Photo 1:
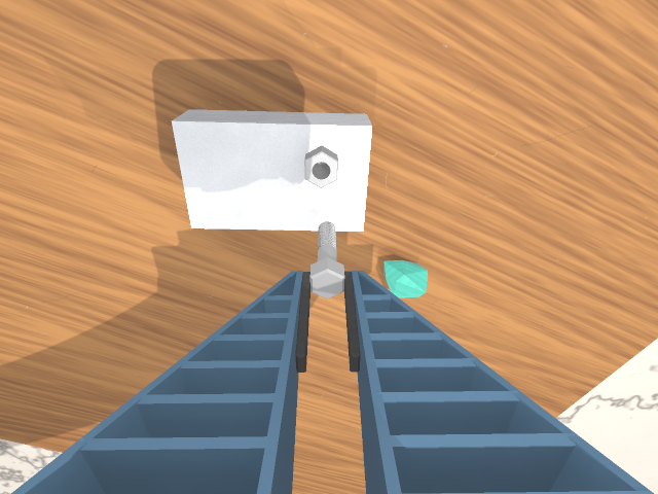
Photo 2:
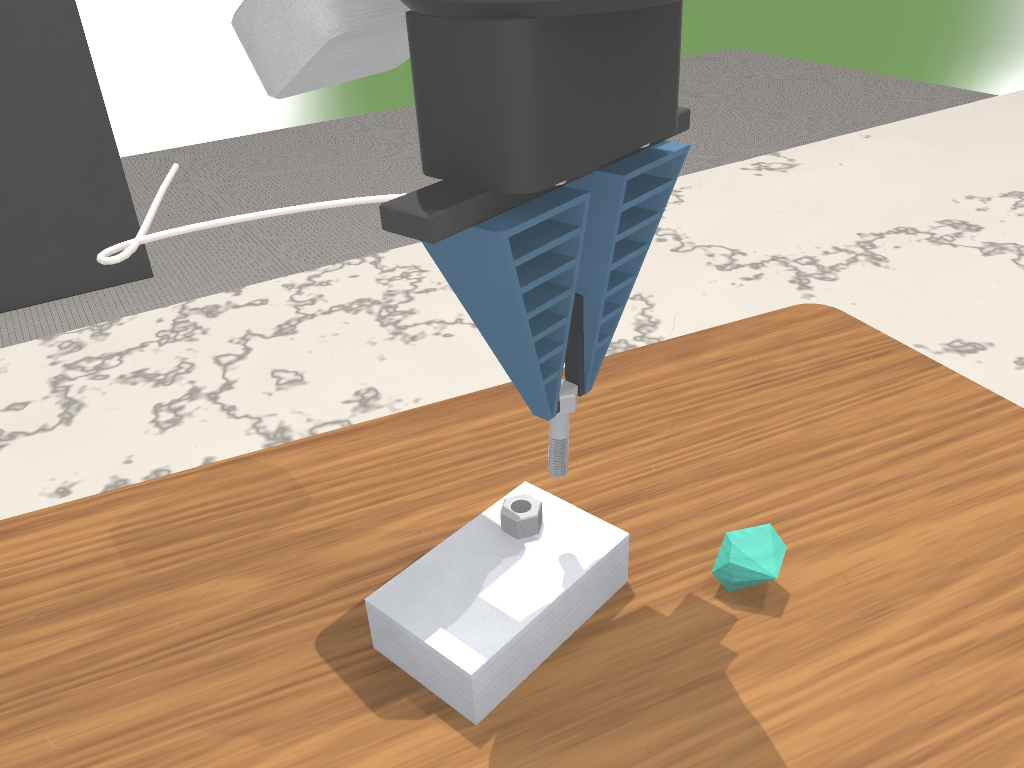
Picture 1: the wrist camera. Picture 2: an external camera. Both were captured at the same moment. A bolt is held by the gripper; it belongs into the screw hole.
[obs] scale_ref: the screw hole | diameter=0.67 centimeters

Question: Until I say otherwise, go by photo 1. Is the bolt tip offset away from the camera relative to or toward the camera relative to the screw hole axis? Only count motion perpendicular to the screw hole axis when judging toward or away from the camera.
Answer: Away
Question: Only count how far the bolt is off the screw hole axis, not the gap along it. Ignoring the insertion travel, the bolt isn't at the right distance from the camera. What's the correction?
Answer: Bring it closer to the camera.
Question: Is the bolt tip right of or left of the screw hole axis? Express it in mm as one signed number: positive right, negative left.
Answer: 2.1
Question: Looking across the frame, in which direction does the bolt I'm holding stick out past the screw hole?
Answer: To the right.
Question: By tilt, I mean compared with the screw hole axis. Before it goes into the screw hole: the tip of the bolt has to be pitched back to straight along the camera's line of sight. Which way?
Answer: Away from the lens
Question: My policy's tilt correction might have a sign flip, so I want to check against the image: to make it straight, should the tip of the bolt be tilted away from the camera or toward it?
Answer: The tip should be tilted away from the camera.
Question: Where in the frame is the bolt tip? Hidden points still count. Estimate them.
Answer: (326, 228)
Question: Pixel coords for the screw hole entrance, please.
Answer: (321, 170)
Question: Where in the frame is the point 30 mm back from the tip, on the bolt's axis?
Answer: (327, 285)
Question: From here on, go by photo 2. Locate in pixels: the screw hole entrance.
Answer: (521, 506)
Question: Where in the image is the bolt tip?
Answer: (557, 472)
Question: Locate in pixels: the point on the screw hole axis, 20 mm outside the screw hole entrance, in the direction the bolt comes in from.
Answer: (518, 455)
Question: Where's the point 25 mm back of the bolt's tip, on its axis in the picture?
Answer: (559, 402)
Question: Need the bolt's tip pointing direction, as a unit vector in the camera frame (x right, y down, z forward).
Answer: [0.01, 0.84, 0.55]
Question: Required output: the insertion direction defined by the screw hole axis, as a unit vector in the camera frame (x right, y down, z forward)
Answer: [0.04, 0.85, 0.52]
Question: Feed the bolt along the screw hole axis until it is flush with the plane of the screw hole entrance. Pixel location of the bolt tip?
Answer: (558, 520)
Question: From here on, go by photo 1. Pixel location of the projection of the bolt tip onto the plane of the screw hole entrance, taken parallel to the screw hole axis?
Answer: (326, 205)
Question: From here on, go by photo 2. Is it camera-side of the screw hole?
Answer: Yes.
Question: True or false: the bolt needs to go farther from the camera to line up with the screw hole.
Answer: True
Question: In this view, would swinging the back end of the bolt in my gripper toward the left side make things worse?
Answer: No
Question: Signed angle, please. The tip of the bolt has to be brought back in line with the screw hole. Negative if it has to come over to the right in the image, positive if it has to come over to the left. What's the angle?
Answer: -2°
